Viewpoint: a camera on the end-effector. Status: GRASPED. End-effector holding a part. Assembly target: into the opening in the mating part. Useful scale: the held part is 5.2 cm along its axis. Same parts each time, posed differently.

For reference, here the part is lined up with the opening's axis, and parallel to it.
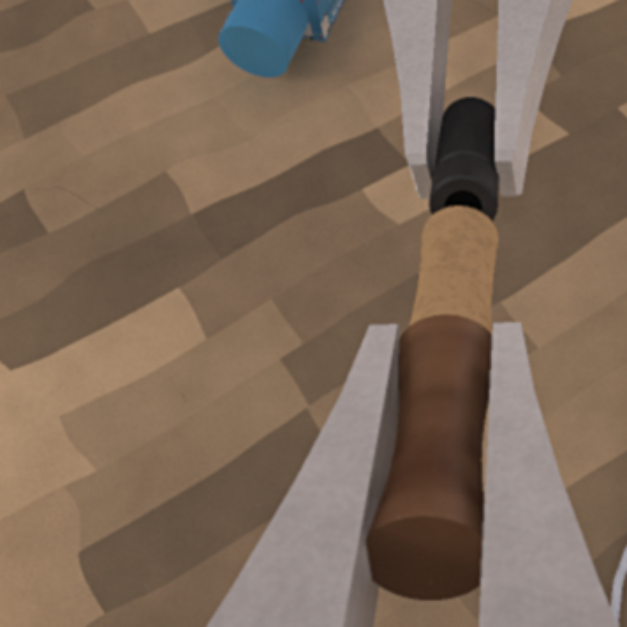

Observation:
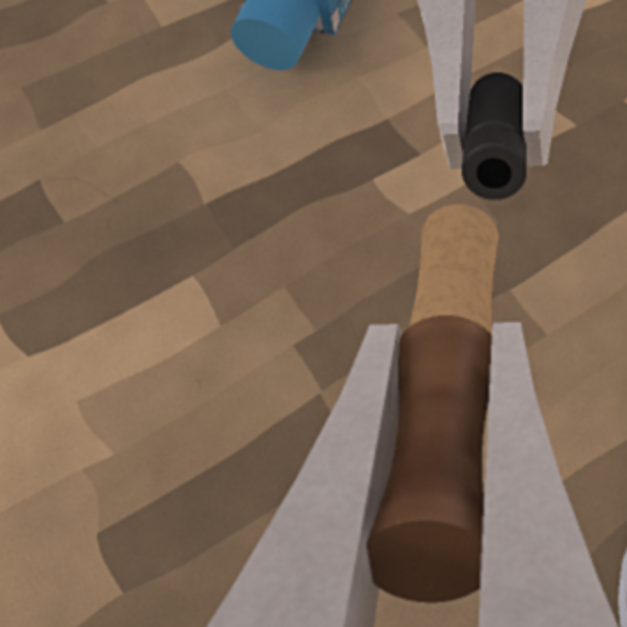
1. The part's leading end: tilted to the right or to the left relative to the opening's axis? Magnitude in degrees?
0°

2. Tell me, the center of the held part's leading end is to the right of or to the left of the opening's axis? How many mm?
left, 4 mm
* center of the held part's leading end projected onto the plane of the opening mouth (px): (466, 173)
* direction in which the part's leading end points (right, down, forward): [-0.02, -0.59, 0.81]

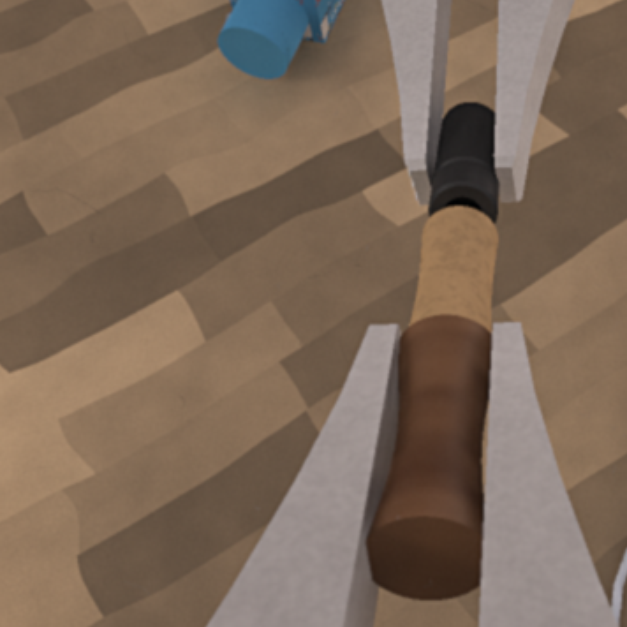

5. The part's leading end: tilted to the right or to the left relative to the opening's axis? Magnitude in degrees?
0°

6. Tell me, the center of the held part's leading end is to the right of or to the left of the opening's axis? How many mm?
0 mm
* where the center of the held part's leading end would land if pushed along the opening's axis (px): (462, 212)
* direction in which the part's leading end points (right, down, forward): [-0.02, -0.58, 0.82]

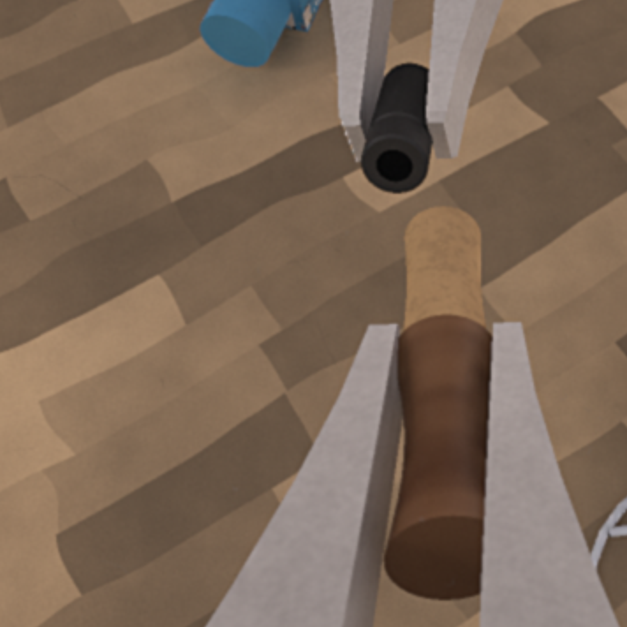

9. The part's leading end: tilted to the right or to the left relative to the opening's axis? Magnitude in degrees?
left, 5°

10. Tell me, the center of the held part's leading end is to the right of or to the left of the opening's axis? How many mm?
right, 7 mm
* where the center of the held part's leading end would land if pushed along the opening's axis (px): (446, 185)
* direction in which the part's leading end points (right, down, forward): [-0.10, -0.58, 0.81]

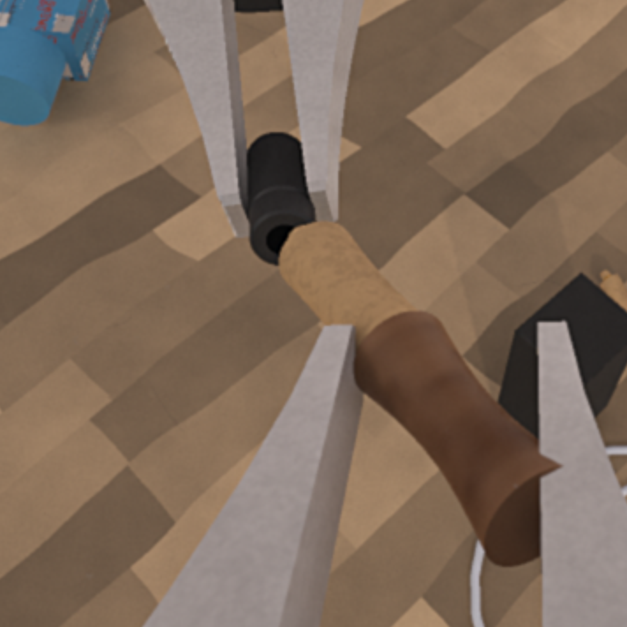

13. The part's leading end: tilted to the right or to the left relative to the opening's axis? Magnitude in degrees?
left, 19°

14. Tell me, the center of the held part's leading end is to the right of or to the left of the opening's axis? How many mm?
right, 2 mm
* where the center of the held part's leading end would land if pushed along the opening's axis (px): (297, 201)
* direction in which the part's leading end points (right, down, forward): [-0.56, -0.48, 0.68]

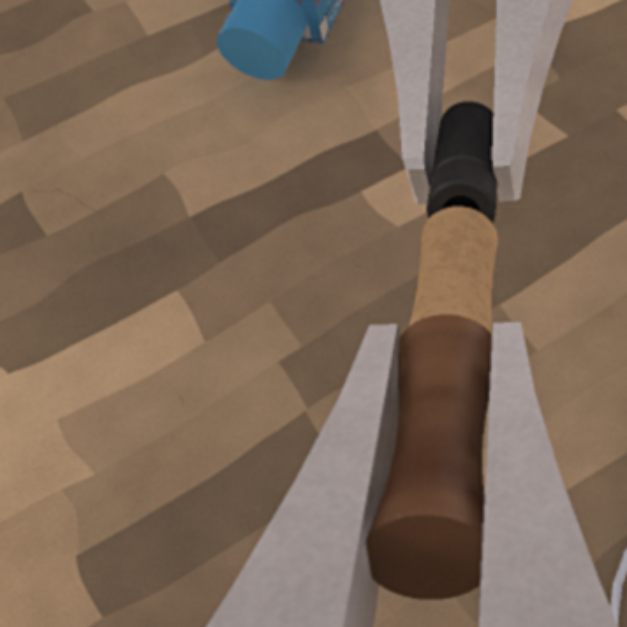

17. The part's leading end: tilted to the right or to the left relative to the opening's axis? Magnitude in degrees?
0°

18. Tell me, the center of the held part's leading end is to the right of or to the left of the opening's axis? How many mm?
0 mm
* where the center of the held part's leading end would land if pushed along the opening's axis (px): (462, 211)
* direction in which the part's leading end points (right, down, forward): [-0.02, -0.57, 0.82]

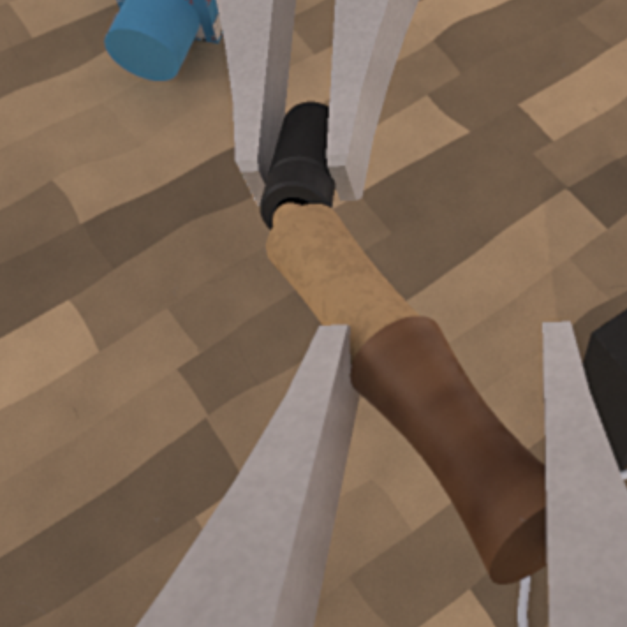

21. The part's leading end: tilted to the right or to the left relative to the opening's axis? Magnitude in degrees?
left, 32°

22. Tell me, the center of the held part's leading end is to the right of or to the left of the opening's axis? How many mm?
left, 1 mm
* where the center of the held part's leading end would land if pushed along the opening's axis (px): (293, 185)
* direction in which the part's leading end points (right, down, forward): [-0.58, -0.58, 0.56]

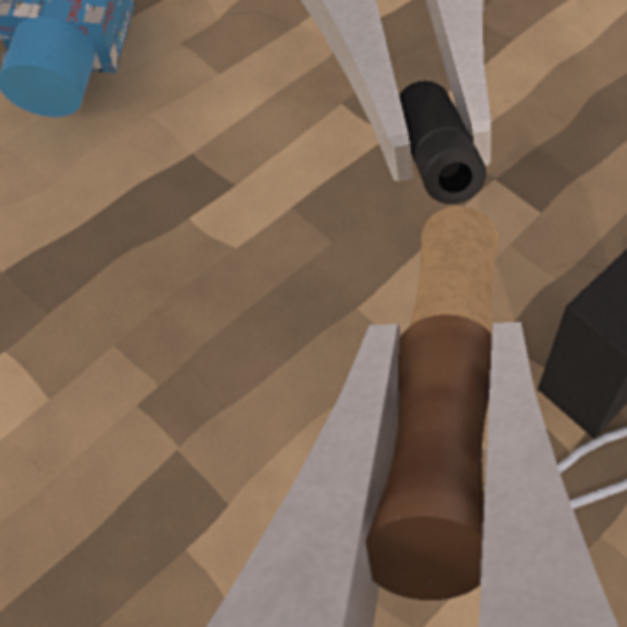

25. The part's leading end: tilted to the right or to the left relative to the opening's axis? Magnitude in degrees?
right, 15°

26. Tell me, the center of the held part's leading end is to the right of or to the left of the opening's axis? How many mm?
left, 1 mm
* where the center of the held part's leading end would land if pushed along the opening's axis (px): (442, 171)
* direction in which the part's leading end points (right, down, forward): [-0.02, -0.58, 0.82]
